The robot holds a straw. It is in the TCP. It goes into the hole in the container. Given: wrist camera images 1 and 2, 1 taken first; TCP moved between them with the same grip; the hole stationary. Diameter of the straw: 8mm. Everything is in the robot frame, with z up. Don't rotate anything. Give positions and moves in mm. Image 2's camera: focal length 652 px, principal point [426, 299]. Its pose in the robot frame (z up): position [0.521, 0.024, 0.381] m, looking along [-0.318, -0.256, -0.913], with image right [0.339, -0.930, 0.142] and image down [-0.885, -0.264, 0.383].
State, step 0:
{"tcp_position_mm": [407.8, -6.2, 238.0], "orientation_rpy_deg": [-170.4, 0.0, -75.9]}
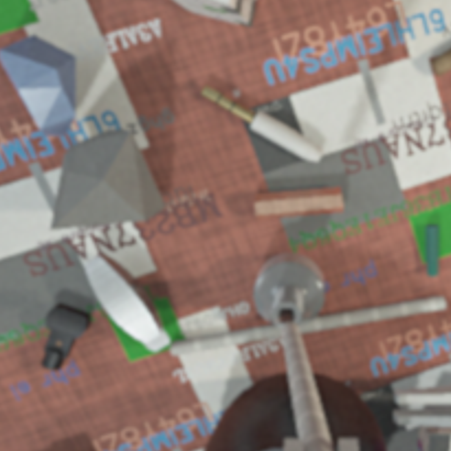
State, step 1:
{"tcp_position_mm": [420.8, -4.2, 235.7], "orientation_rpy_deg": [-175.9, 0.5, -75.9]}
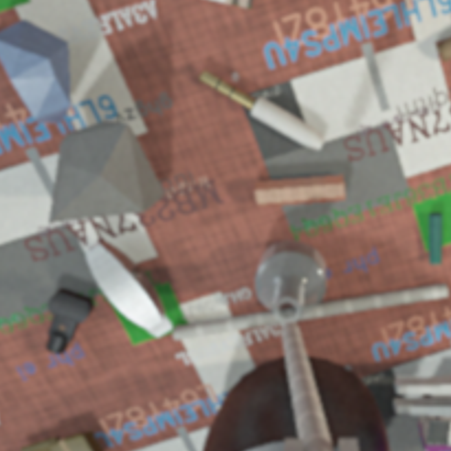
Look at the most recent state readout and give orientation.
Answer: [-175.9, 0.5, -75.9]

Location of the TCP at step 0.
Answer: [407.8, -6.2, 238.0]

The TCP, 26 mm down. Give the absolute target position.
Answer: [420.8, -4.2, 209.7]
